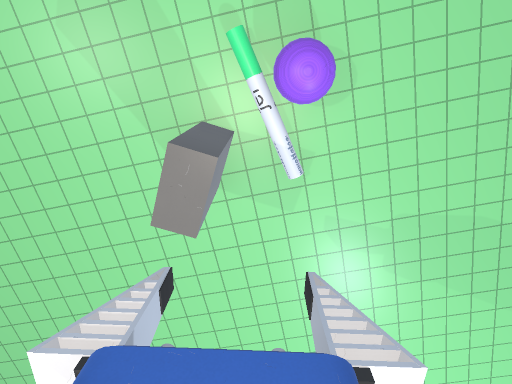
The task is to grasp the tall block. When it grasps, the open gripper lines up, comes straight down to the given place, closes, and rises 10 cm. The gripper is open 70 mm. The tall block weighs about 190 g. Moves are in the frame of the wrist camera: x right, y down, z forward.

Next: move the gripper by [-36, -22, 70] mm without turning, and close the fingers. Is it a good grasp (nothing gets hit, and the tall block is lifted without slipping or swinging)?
No.

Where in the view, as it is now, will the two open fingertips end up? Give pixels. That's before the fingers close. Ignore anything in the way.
[150, 223] and [242, 226]

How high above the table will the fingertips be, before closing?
87 mm

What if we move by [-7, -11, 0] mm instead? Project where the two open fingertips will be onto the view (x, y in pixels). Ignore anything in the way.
[159, 256] and [291, 261]

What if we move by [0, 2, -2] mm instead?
[173, 283] and [306, 287]

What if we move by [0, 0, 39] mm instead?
[189, 261] and [295, 264]

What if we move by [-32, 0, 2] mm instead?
[115, 276] and [244, 281]
